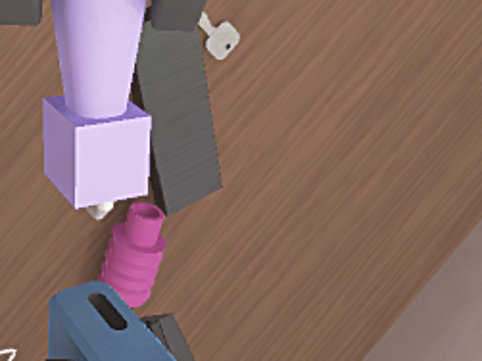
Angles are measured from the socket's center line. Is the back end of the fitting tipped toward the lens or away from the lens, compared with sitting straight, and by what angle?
Away from the lens, 2°
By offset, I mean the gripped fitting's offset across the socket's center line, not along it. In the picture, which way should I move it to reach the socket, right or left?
right
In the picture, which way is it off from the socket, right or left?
left
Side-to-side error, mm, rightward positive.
-3.9 mm
